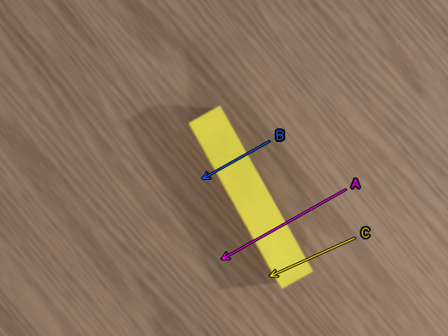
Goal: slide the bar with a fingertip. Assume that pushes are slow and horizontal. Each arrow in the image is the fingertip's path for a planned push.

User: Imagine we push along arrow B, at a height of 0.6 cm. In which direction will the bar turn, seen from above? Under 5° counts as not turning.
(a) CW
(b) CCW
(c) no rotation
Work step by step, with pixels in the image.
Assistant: The push goes from (269, 141) to (202, 178).
In the image, it goes mostly left.
The center of mass is at (249, 196).
The push's line passes above the center of mass.
Pushing left, above the center of mass, turns it counterclockwise.
Answer: b
